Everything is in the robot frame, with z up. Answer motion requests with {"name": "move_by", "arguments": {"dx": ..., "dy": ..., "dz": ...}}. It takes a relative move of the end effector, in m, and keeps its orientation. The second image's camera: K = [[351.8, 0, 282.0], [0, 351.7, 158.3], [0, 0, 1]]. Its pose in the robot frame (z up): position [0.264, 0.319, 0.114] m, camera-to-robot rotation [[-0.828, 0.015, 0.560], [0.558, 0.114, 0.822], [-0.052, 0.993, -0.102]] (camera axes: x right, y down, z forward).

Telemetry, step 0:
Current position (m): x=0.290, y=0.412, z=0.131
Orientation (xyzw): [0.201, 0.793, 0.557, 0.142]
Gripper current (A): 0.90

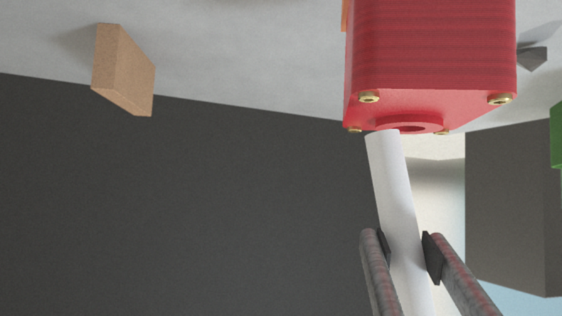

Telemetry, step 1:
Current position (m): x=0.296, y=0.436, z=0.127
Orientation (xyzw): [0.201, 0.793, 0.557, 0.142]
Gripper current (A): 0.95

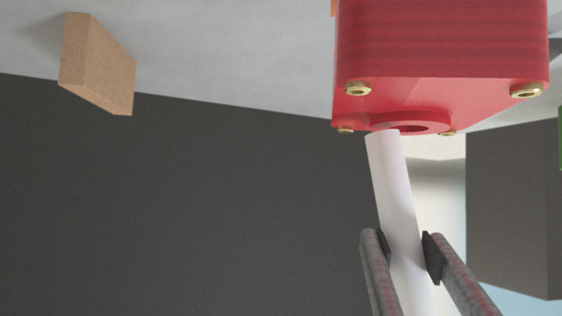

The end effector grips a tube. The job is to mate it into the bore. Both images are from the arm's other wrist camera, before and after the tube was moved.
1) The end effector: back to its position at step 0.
{"name": "move_by", "arguments": {"dx": -0.006, "dy": -0.024, "dz": 0.004}}
